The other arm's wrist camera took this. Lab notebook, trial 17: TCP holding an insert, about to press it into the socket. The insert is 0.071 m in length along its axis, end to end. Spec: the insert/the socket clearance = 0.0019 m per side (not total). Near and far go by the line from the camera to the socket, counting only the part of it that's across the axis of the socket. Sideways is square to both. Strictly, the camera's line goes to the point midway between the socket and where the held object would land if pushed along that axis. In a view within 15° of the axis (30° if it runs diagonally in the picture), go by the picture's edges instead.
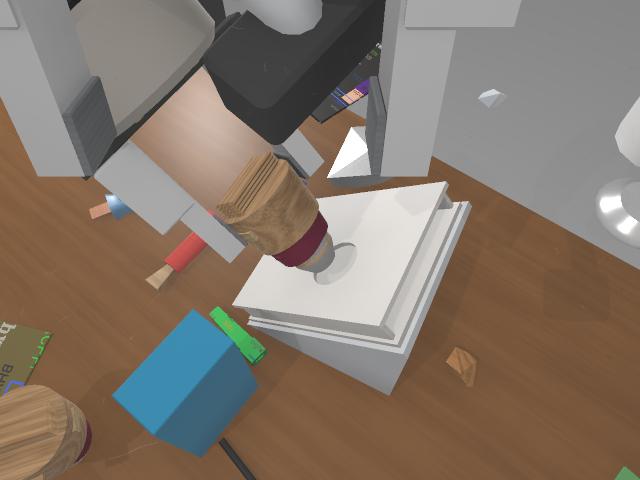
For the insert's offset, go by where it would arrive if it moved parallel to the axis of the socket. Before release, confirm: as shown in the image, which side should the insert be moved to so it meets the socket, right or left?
Right
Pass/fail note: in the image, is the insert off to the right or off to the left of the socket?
Off to the left
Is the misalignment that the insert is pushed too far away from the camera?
Yes
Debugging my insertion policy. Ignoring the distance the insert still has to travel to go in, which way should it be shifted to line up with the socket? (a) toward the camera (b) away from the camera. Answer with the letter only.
a
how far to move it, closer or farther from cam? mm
closer, 6.1 mm
